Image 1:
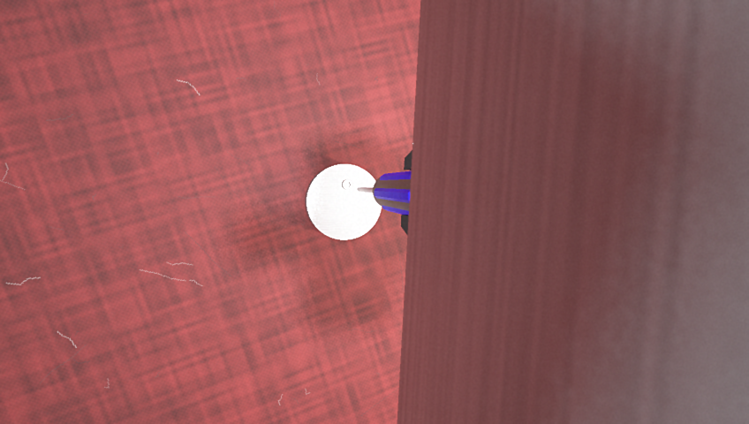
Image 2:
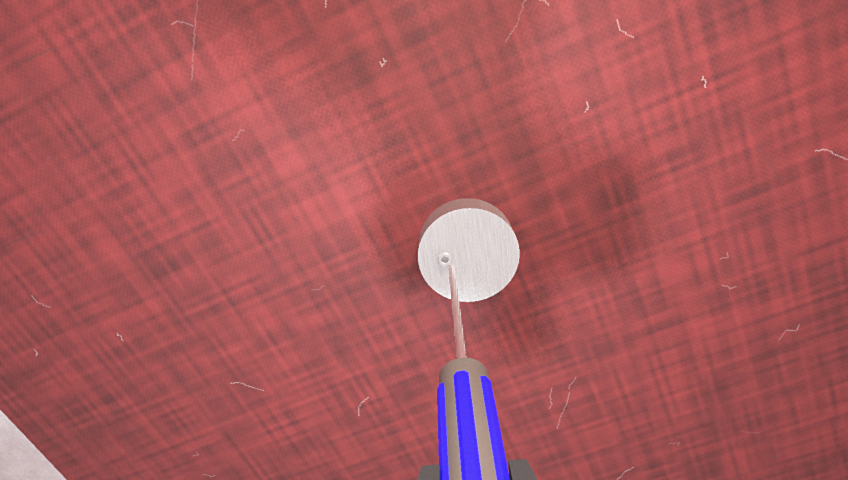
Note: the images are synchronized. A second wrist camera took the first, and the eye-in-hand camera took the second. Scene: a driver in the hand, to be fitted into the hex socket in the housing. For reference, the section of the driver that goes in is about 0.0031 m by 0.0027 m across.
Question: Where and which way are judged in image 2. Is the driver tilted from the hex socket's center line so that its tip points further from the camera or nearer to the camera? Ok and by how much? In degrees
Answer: nearer, 2 deg

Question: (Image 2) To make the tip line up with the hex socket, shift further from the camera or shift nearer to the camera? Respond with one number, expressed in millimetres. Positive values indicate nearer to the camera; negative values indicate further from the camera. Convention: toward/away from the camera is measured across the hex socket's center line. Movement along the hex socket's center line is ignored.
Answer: -3.8

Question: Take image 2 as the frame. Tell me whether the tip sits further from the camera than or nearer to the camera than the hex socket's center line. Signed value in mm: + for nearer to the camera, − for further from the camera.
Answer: 3.8

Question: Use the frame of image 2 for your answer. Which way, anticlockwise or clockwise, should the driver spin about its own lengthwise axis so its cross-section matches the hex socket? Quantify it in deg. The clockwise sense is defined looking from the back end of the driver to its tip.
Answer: Hard to tell from this view: somewhere between 20 deg clockwise and 21 deg anticlockwise. I'd look again from closer, or from another side.

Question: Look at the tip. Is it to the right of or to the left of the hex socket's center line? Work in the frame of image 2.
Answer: right

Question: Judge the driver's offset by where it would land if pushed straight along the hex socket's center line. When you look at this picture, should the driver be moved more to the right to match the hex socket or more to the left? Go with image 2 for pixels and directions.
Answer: left
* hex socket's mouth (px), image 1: [347, 184]
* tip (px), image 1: [358, 189]
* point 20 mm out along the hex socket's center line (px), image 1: [353, 184]
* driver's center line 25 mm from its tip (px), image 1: [366, 189]
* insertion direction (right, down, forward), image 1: [-0.24, -0.06, 0.97]
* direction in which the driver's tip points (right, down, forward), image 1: [-0.21, -0.06, 0.98]
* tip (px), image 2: [451, 267]
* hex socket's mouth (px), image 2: [445, 260]
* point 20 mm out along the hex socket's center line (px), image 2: [446, 277]
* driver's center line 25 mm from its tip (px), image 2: [454, 294]
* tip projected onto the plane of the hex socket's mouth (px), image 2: [450, 252]
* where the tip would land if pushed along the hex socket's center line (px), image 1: [353, 189]

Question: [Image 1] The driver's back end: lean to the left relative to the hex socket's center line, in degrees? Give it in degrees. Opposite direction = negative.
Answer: 2

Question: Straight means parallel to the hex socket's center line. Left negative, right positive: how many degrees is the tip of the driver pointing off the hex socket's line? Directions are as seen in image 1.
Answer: 2°

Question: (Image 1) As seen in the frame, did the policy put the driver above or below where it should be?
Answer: Below

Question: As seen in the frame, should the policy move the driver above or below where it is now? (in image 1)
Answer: Above
